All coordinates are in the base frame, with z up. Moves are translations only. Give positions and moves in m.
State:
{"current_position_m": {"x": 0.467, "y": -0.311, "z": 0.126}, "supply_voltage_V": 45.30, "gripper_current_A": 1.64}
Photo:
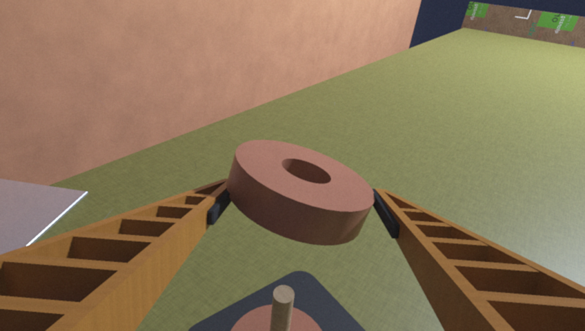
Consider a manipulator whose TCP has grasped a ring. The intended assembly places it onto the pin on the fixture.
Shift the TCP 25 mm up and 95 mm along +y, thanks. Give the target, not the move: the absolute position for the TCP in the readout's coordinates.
{"x": 0.467, "y": -0.216, "z": 0.151}

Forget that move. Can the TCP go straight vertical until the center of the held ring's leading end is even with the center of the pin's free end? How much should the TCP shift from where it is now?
{"x": 0.000, "y": 0.000, "z": -0.047}
